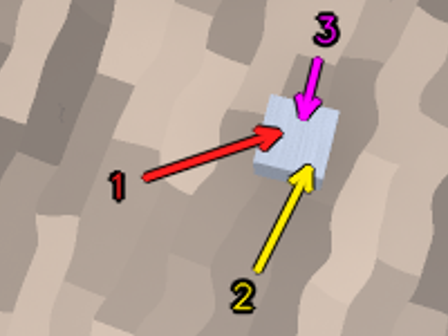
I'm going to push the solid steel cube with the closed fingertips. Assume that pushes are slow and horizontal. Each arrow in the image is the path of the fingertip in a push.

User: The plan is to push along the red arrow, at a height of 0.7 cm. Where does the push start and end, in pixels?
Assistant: From (146, 177) to (277, 133)

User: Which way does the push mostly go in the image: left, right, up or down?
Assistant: right

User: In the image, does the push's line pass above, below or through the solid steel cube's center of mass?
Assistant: Above it

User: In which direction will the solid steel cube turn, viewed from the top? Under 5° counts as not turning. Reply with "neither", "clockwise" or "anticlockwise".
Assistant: clockwise
